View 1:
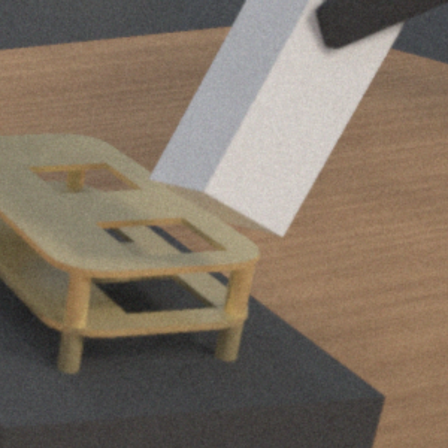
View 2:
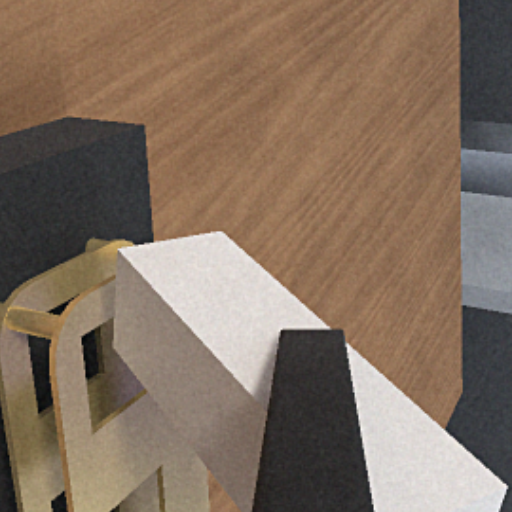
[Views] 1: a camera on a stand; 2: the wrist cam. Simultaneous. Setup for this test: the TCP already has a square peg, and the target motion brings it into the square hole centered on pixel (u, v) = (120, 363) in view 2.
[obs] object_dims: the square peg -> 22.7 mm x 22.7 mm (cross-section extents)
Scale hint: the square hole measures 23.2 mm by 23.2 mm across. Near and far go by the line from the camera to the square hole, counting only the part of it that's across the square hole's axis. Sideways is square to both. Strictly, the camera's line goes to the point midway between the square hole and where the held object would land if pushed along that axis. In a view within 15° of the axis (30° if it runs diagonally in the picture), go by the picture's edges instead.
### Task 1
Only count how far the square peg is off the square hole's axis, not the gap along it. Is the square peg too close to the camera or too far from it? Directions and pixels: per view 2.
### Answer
Too close
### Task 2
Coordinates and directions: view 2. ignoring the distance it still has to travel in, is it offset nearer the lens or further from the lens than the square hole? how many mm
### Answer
nearer the lens, 10.9 mm
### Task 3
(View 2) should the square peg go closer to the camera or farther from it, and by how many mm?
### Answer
farther from the camera, 10.9 mm
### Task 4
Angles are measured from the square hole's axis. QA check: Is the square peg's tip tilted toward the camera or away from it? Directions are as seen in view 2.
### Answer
The tip is tilted 21° away from the camera.
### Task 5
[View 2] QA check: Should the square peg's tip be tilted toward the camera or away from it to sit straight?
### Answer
The tip should be tilted 21° toward the camera.
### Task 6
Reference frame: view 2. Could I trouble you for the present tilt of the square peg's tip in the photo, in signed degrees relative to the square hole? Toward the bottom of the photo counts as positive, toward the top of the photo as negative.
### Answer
-24°
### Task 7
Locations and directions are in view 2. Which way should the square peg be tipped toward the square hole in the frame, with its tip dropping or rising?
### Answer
dropping
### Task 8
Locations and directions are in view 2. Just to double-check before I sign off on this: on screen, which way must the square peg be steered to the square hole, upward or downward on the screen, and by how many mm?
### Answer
Downward, 17.4 mm
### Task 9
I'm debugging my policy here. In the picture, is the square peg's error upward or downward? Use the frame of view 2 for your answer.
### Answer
Upward
